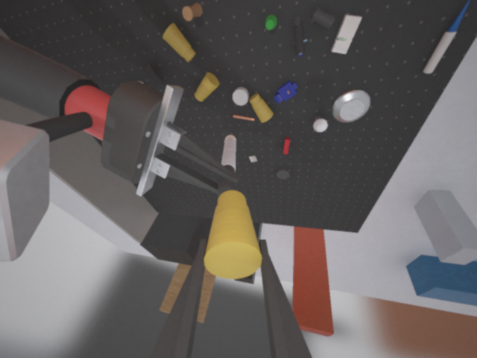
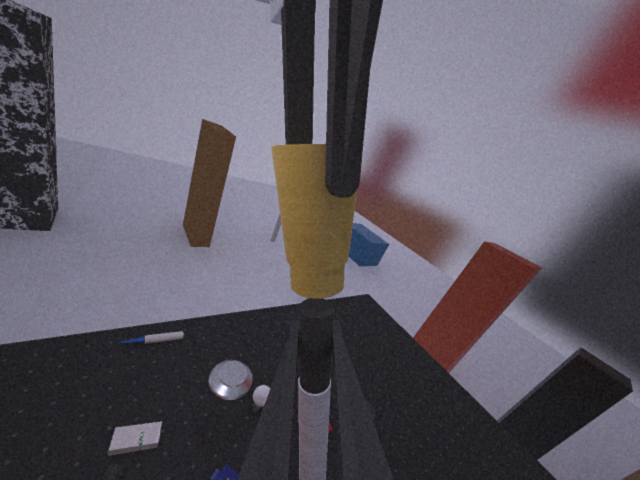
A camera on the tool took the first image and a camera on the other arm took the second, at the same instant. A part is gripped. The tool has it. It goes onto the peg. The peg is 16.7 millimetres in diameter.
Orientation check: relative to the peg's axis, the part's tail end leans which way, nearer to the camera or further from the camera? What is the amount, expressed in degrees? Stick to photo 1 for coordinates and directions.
1 deg nearer

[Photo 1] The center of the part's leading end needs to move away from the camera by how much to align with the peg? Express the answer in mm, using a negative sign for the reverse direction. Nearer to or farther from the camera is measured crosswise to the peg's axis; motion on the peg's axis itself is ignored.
-2.9

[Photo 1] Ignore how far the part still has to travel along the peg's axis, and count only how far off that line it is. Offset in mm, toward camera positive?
-2.9 mm

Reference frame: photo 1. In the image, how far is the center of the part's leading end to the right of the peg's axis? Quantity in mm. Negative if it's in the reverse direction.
6.0

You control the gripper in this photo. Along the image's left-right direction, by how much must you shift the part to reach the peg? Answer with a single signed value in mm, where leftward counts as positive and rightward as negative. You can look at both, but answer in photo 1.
+6.0 mm

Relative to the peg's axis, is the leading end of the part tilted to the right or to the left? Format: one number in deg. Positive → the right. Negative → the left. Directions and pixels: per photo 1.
-2
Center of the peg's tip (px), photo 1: (225, 193)
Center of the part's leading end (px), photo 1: (231, 201)
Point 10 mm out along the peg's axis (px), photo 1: (225, 200)
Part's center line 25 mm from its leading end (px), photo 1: (232, 220)
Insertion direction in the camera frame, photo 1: [0.01, -0.53, 0.85]
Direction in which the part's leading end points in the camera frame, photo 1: [-0.03, -0.52, 0.85]
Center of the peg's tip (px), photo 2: (316, 307)
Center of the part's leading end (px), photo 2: (317, 284)
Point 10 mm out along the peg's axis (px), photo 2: (316, 288)
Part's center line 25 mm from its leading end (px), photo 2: (317, 236)
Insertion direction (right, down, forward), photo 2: [-0.02, 0.94, 0.35]
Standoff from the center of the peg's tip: 8.3 mm
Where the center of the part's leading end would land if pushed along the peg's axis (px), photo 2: (316, 299)
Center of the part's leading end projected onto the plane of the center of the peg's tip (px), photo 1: (232, 196)

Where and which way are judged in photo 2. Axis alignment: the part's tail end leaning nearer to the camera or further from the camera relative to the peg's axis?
Further

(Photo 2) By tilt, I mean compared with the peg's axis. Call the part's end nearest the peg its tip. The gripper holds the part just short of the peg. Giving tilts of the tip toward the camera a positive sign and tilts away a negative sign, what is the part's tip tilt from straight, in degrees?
+2°
